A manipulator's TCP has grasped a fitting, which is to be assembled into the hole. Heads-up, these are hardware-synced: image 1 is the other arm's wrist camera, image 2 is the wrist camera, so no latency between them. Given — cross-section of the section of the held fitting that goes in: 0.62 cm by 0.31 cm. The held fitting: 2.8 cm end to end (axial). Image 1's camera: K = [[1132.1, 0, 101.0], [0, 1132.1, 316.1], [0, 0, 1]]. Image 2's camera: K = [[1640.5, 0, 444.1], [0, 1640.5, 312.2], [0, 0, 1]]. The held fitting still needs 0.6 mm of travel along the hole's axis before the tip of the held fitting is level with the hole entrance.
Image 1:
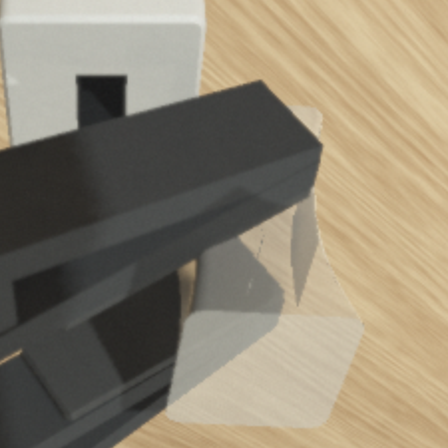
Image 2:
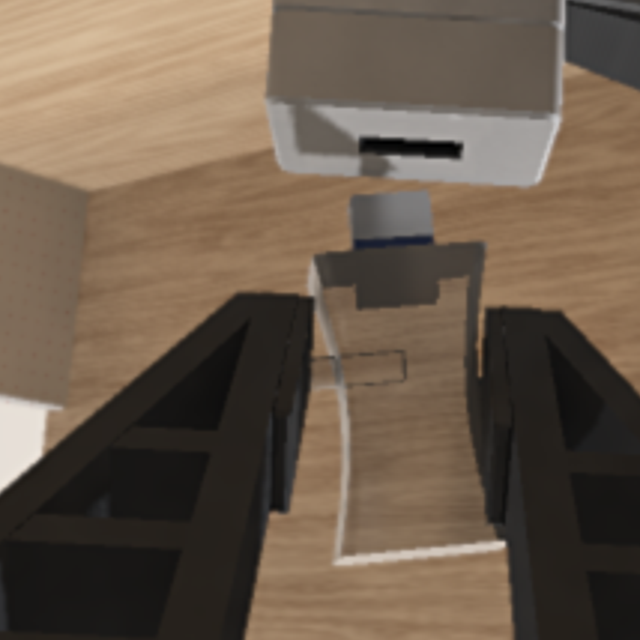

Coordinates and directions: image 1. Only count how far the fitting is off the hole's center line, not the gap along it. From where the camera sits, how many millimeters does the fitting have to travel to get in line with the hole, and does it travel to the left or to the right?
11.2 mm, to the left

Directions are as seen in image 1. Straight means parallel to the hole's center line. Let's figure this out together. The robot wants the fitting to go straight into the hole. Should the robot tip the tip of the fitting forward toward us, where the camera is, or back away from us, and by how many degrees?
Forward toward us, 9 degrees.

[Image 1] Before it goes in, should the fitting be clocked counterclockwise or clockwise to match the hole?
counterclockwise

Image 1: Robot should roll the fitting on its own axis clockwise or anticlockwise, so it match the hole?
anticlockwise

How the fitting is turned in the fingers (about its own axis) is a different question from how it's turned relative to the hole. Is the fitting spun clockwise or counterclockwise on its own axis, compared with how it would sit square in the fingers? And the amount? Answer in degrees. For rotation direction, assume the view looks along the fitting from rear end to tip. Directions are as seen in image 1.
5° clockwise

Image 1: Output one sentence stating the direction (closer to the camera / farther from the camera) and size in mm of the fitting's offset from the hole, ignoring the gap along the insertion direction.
The fitting is 2.4 mm farther from the camera.

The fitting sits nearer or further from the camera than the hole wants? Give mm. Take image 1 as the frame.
Further, 2.4 mm.

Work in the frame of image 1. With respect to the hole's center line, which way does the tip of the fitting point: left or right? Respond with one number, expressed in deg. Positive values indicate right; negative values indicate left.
-1

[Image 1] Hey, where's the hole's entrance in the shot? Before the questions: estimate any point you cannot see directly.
(101, 104)

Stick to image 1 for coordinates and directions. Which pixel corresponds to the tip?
(230, 121)

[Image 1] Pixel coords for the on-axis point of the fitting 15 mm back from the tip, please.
(245, 245)

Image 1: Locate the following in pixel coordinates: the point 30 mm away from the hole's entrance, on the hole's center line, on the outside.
(101, 413)

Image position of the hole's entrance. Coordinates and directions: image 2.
(410, 147)

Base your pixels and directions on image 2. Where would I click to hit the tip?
(387, 197)

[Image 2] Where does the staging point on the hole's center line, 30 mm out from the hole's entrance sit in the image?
(386, 569)

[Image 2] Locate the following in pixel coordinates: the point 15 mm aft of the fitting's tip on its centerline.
(406, 385)

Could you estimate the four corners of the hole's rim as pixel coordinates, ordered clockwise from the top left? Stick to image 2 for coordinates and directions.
(363, 137), (459, 143), (456, 158), (363, 152)

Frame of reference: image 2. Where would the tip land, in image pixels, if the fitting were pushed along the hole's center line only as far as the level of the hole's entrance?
(388, 190)

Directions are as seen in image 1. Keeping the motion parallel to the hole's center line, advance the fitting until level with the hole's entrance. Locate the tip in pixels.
(230, 116)
